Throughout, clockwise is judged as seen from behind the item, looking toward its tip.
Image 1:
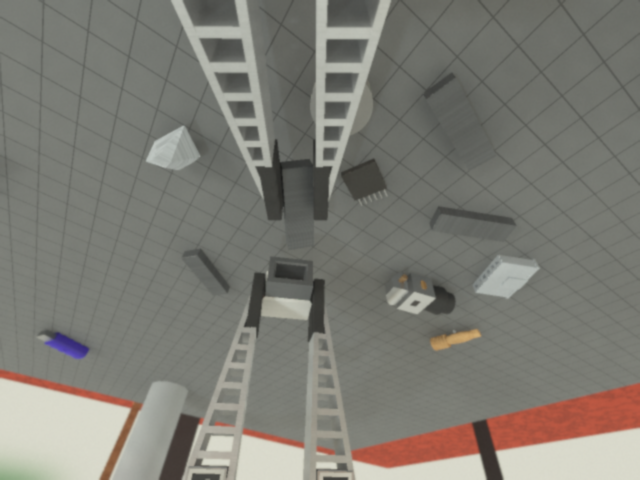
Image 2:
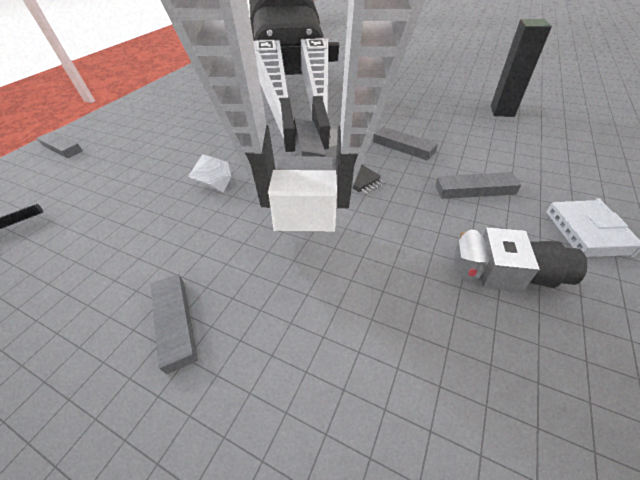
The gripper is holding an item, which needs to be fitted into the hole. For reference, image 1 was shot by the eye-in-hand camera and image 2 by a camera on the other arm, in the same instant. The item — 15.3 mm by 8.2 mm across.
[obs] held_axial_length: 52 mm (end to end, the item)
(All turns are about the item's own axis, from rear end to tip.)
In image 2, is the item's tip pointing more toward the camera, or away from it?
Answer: Toward

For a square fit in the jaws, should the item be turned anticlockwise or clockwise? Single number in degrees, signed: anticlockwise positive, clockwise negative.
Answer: -14
